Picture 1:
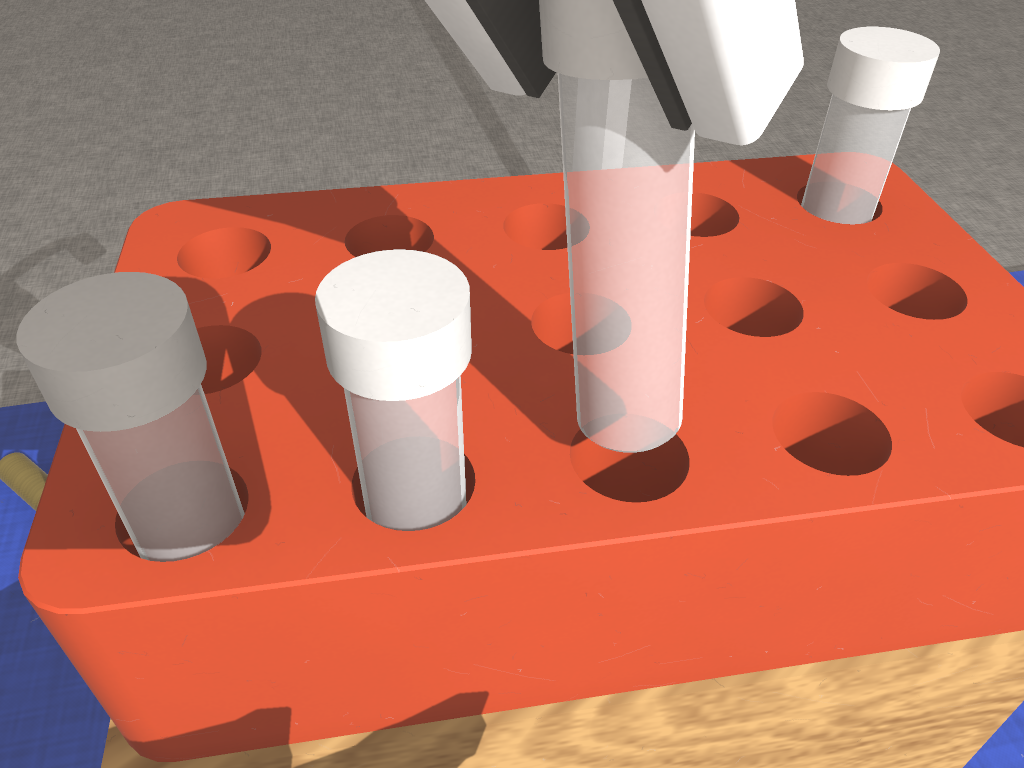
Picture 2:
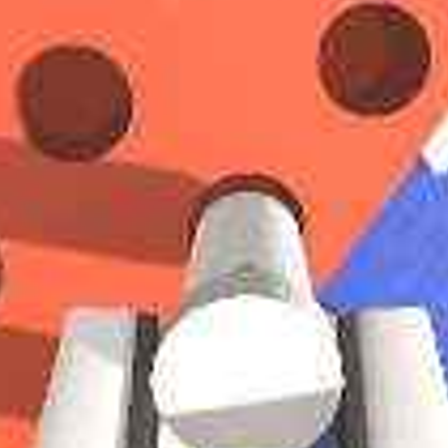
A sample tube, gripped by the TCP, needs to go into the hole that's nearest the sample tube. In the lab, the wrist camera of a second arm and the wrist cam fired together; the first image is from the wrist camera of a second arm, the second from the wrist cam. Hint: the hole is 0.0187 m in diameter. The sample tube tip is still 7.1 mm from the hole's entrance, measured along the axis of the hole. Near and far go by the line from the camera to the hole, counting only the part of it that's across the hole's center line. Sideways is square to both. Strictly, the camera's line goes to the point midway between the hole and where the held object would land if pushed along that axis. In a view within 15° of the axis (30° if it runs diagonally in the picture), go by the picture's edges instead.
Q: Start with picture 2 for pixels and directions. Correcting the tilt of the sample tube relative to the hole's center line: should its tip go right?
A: No
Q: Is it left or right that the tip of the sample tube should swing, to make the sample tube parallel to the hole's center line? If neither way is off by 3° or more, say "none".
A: Left
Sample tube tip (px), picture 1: (629, 421)
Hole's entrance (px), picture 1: (629, 455)
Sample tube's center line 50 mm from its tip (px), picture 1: (627, 88)
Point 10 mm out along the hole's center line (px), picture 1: (636, 410)
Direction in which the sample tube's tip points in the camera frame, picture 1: [0.09, 0.79, 0.60]
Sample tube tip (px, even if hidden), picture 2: (247, 240)
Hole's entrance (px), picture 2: (246, 230)
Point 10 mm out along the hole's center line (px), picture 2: (256, 244)
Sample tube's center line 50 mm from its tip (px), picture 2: (247, 342)
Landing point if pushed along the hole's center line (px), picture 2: (241, 230)
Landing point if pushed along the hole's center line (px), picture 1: (624, 452)
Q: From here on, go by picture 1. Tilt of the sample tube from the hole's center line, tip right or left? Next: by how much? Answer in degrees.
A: Right, 7°
